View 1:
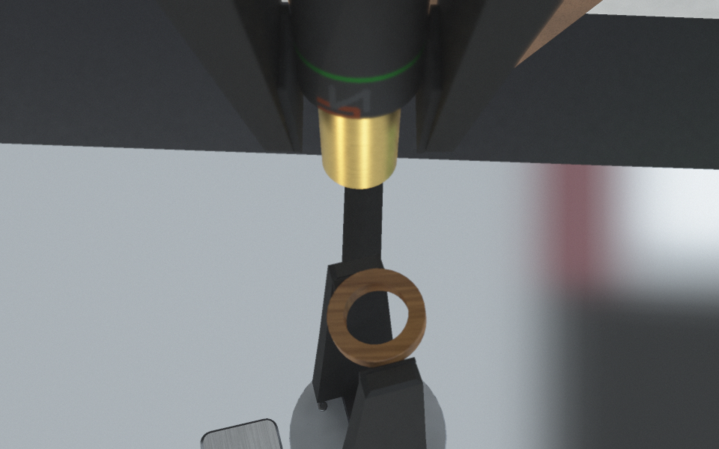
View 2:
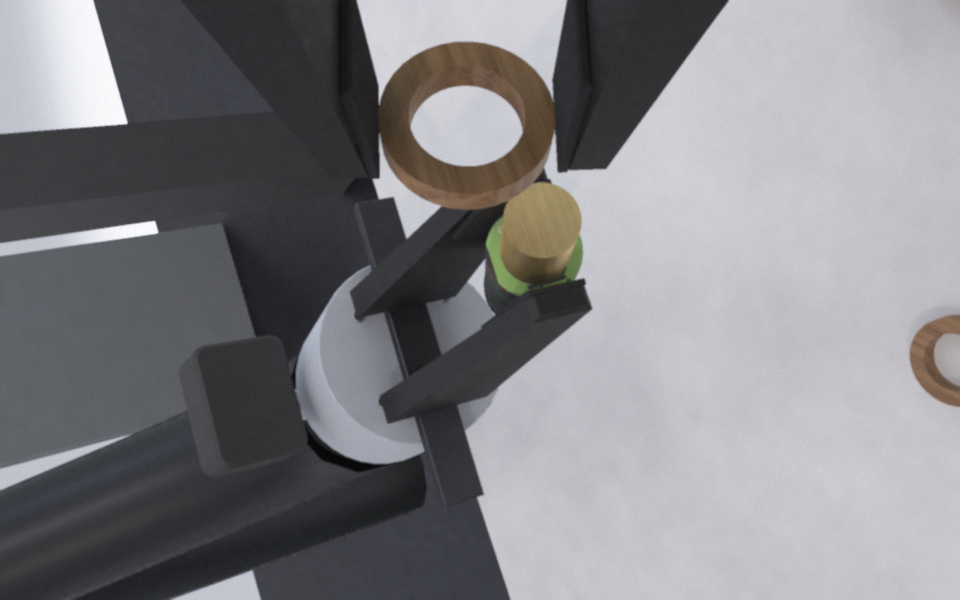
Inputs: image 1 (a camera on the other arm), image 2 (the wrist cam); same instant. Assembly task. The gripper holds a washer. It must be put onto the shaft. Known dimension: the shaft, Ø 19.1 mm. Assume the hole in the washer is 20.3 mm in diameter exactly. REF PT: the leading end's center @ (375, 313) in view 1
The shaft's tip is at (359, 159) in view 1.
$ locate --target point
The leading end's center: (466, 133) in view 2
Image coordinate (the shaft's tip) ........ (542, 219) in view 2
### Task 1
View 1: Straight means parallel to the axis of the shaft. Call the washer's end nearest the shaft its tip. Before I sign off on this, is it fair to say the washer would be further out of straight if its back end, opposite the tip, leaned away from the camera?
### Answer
Yes
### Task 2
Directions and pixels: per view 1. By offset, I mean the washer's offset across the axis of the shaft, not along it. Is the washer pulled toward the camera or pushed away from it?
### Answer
pulled
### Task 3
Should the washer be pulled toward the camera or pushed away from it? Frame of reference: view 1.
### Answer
pushed
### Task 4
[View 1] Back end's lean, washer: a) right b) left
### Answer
a
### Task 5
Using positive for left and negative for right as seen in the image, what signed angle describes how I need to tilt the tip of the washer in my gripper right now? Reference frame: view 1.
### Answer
-8°
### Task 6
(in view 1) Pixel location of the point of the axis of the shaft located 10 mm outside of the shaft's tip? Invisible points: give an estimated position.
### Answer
(359, 182)
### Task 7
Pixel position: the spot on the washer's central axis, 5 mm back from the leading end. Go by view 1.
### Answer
(377, 318)
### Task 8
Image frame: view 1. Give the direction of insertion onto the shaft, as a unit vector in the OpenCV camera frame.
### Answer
[0.00, -0.55, -0.83]
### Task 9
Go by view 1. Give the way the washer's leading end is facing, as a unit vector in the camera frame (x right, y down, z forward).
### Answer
[-0.14, -0.48, -0.86]
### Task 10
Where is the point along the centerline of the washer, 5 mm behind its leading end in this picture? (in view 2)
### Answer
(467, 118)
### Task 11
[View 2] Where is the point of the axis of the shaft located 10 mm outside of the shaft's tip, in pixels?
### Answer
(545, 207)
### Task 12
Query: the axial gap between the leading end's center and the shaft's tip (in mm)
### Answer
54.0
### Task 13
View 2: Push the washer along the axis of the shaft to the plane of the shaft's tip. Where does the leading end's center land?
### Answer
(468, 221)
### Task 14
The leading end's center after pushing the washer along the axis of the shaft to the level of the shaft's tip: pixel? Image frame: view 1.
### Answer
(380, 214)
